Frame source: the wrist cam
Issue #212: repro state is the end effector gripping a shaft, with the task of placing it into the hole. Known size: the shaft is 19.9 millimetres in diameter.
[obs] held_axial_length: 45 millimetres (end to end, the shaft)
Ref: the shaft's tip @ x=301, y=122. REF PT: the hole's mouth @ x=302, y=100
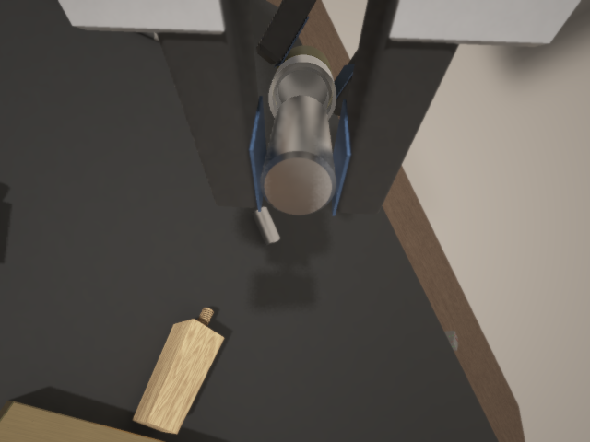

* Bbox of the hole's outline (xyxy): [275, 70, 329, 126]
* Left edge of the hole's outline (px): x=275, y=98
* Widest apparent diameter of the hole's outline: 56 px
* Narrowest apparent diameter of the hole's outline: 53 px
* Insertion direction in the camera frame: [0.05, -0.65, 0.76]
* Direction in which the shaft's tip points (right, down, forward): [0.05, -0.65, 0.75]
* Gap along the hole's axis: 26.4 mm
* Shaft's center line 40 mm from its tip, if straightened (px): x=298, y=177
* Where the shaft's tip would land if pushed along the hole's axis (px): x=302, y=99
